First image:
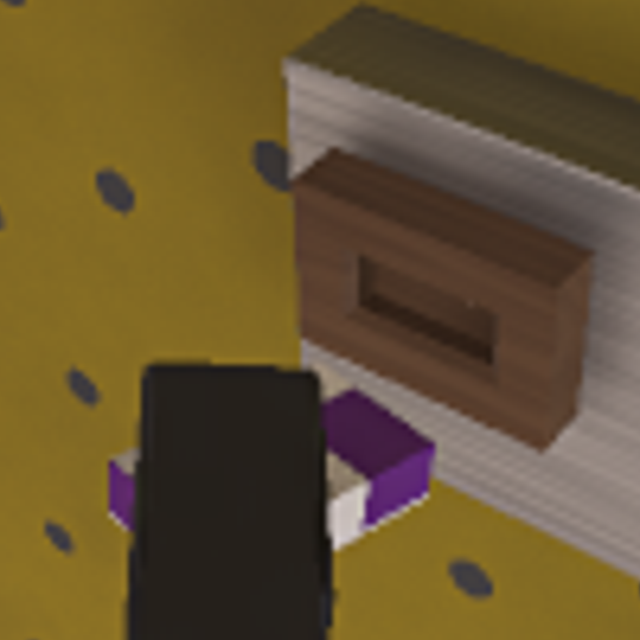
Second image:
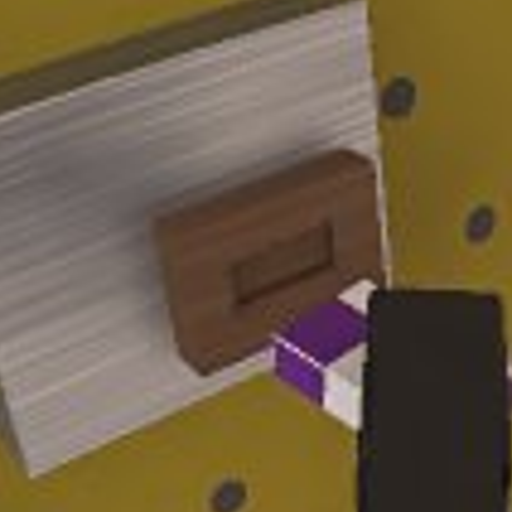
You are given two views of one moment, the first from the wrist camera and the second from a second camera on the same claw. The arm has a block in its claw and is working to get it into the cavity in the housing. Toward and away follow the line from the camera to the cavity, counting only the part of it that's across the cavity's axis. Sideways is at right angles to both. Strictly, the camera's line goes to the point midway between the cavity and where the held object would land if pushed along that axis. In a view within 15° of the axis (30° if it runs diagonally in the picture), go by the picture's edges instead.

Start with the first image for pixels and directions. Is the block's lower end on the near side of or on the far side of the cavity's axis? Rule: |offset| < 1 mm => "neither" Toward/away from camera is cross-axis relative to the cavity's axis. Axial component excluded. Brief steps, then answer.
The first image: tip at [372, 426], cavity at [418, 316]
The second image: tip at [319, 326], cavity at [288, 268]
Let g be the gap along the axis, d the offset away from the first image's camera, and s the offset downward in the first image
s ≈ 5.1 mm
In the first image it looks 11.7 mm out along the axis: 0.77 g + 0.63 d - 0.01 s = 11.7
In the second image it looks 4.3 mm across the axis (down is positive): -0.95 d + 0.3 s = 4.3
Solving: g = 17.6 mm, d = -2.9 mm
Final answer: near side
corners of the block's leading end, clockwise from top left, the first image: [318, 359], [437, 442], [428, 496], [312, 412]
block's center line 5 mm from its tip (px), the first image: [339, 444]
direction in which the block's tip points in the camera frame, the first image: [0.75, -0.37, 0.54]
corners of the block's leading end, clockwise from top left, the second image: [272, 333], [364, 278], [363, 319], [273, 375]
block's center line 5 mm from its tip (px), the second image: [345, 342]
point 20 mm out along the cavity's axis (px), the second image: [364, 318]
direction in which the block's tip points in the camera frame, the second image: [-0.75, -0.44, 0.49]
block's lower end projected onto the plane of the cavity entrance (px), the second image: [255, 281]
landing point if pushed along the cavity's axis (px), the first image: [462, 337]
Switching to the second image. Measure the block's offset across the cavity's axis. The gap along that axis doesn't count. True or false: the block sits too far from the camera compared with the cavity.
False
